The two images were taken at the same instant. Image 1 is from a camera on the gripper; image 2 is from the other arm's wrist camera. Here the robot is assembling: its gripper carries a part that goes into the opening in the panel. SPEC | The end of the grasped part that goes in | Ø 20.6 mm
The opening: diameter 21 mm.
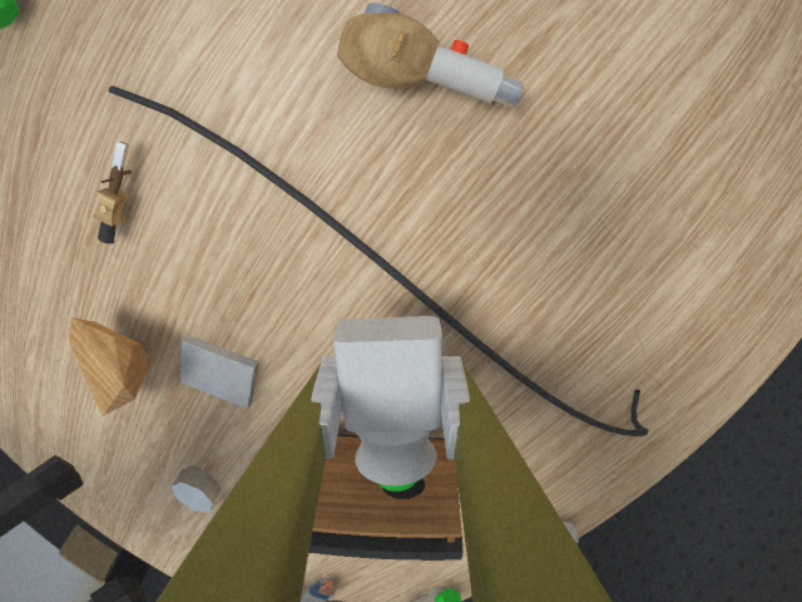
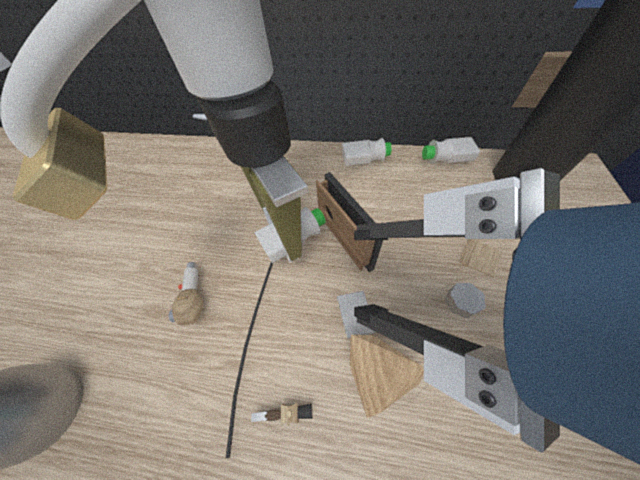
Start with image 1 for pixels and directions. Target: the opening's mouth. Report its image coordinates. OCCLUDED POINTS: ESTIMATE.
(403, 481)

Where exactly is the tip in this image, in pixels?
(397, 475)

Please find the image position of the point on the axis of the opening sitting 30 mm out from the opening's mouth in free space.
(403, 437)

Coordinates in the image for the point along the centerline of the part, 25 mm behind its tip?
(394, 434)

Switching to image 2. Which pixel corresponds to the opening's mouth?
(328, 213)

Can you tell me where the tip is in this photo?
(321, 215)

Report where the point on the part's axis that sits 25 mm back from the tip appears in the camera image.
(302, 226)

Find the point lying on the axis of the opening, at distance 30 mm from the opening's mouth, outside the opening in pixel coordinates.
(305, 224)

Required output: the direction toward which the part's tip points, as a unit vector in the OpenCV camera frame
[0.84, -0.49, 0.23]

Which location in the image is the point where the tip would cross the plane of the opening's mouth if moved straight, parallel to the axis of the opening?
(329, 211)

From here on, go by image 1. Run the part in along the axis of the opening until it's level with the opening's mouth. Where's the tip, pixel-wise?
(397, 490)

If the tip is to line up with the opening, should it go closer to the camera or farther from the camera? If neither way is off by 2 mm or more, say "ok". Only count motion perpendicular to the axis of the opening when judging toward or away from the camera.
Farther

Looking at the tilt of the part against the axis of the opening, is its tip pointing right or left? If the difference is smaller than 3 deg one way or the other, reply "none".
none

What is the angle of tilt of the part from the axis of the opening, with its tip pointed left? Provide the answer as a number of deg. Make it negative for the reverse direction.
-2

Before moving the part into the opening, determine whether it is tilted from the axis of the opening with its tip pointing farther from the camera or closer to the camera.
Closer

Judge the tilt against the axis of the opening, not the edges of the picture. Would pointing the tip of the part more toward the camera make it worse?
Yes

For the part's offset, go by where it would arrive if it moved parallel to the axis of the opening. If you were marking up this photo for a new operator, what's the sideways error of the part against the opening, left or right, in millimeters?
Left, 2.8 mm

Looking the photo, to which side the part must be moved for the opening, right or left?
Right

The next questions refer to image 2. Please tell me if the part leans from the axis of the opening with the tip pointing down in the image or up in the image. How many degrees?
3 deg up
